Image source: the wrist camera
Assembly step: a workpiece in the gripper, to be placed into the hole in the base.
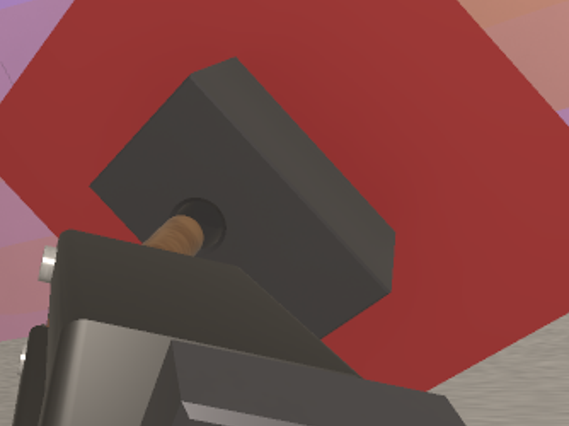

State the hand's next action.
Shift the workpiece 1 mm to the right. Then guide it straight in.
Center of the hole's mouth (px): (196, 226)
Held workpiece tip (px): (182, 236)
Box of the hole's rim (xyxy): [173, 202, 221, 250]
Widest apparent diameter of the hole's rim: 50 px
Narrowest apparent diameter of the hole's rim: 46 px
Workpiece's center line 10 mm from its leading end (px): (170, 249)
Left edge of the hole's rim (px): (172, 223)
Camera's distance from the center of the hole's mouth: 18.1 cm
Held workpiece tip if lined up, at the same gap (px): (185, 238)
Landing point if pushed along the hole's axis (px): (193, 224)
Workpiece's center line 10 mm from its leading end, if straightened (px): (170, 249)
